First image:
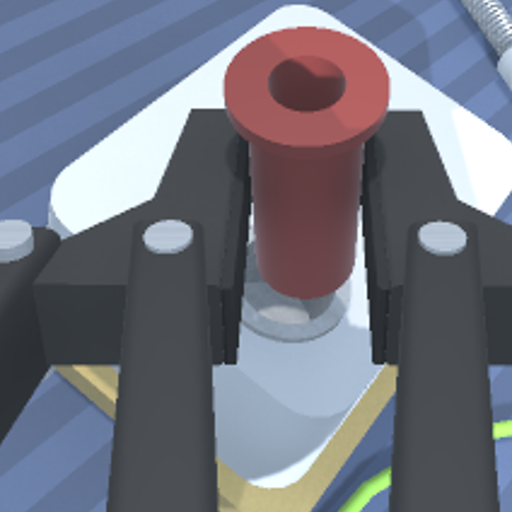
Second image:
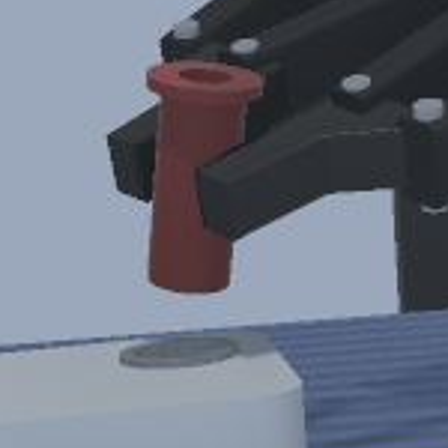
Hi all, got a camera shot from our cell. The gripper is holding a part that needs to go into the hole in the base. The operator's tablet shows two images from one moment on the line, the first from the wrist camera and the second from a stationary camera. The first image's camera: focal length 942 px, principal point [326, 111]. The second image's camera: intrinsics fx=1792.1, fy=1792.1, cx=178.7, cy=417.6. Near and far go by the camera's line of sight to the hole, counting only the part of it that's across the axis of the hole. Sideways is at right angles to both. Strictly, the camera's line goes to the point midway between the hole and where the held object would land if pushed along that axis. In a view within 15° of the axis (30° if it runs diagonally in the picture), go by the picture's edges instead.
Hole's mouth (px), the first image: [286, 277]
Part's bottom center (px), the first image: [305, 255]
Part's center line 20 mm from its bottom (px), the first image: [306, 161]
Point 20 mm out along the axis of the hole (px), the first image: [323, 197]
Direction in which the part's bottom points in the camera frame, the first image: [-0.02, 0.68, 0.74]
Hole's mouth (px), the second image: [179, 348]
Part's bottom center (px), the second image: [188, 279]
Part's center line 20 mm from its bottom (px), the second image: [198, 159]
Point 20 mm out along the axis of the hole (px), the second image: [168, 225]
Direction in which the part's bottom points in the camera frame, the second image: [-0.07, 0.91, 0.42]
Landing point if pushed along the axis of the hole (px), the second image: [194, 345]
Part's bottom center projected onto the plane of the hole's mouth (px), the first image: [286, 296]
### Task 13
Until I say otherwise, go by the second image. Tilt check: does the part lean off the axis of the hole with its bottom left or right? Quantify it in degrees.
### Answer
Left, 9°
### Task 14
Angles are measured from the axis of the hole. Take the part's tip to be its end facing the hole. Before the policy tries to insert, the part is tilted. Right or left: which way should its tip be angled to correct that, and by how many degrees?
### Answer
Right, 9 degrees
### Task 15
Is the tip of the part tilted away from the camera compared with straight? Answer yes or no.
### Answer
yes
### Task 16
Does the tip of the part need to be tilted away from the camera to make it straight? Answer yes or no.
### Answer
no
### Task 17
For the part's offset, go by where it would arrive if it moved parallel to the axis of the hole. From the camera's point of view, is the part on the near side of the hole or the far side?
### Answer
The far side.
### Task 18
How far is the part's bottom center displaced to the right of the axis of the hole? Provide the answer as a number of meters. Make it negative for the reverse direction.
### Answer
0.002
